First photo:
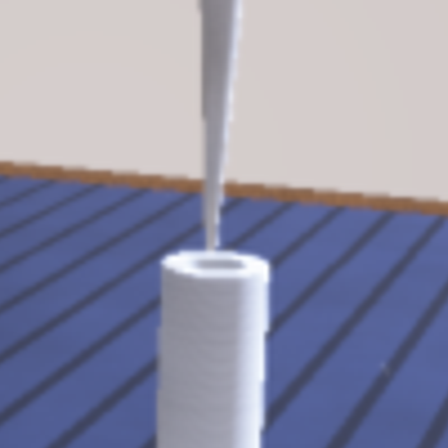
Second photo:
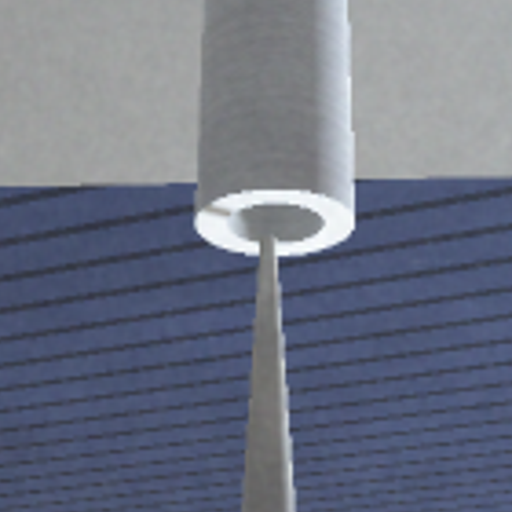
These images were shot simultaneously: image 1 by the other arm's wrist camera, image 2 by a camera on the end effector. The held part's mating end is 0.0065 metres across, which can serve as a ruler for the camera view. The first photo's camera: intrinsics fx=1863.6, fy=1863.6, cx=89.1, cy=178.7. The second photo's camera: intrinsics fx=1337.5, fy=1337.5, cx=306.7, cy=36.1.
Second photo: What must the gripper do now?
It's lined up and straight, so slide it straight in.
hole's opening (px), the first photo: [215, 263]
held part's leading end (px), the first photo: [210, 252]
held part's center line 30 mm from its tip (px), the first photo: [220, 24]
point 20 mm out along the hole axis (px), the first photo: [221, 113]
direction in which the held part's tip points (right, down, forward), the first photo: [-0.03, 0.98, 0.18]
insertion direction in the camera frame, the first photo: [-0.03, 0.98, 0.18]
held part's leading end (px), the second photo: [268, 238]
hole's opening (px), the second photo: [275, 224]
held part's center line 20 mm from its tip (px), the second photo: [268, 474]
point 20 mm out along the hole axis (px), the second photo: [275, 456]
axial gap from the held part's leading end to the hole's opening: 1.5 mm
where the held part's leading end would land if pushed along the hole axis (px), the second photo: [268, 222]
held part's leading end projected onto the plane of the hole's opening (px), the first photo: [210, 264]
